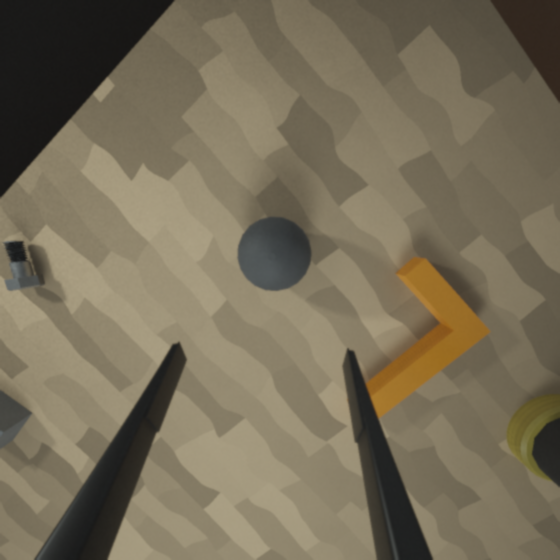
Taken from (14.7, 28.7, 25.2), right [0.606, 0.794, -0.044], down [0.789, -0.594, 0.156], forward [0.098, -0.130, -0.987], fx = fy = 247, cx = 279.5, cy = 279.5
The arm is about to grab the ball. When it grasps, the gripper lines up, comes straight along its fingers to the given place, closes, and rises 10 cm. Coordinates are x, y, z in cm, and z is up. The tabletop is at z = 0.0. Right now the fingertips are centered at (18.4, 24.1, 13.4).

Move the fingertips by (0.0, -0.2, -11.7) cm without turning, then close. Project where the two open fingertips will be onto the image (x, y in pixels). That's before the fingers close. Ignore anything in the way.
(233, 299) and (317, 301)

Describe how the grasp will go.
The fingers miss it, and close on air.

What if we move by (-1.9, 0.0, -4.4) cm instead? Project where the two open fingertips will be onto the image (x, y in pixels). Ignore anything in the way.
(193, 301) and (314, 305)

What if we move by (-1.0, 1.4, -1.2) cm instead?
(199, 313) and (349, 318)

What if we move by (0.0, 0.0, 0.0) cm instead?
(183, 351) and (344, 357)

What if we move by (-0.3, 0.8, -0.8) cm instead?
(197, 331) and (350, 337)
